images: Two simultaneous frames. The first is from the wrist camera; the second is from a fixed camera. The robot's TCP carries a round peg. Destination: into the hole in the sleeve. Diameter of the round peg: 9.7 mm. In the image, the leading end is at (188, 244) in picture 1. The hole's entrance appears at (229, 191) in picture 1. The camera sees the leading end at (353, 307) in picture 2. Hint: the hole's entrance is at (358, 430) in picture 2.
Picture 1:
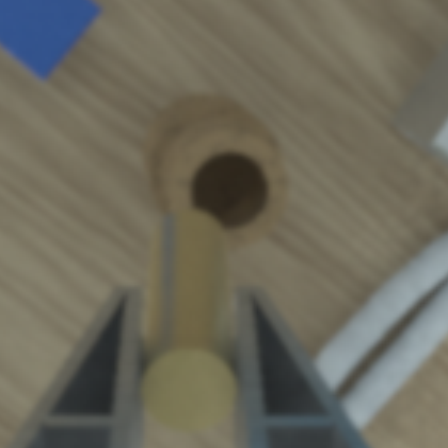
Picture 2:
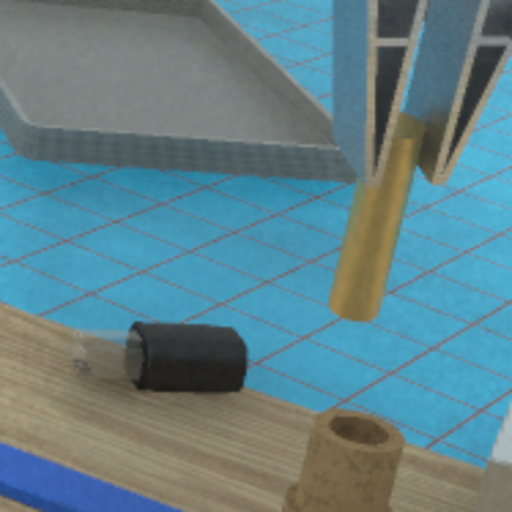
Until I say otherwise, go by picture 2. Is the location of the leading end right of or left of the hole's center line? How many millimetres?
Left, 6 mm
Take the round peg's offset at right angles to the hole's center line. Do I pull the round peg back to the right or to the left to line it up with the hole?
right
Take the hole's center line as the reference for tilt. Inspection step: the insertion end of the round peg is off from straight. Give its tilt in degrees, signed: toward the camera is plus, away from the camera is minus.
-11°
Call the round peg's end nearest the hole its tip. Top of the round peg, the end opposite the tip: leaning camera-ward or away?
Camera-ward
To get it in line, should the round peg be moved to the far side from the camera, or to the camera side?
To the far side from the camera, 6 mm.
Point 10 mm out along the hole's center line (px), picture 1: (237, 202)
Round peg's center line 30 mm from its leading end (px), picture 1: (188, 348)
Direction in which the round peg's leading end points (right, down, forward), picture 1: [0.00, -0.46, 0.89]
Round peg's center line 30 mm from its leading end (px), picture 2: (387, 171)
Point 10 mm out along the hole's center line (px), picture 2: (370, 384)
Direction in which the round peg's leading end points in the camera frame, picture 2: [-0.11, 0.83, 0.55]
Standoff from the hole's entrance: 27 mm
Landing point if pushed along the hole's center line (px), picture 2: (323, 434)
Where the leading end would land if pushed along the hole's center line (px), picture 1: (173, 207)
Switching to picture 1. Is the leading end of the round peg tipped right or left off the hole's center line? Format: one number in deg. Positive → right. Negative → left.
5
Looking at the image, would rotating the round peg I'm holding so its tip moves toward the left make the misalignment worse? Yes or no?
No
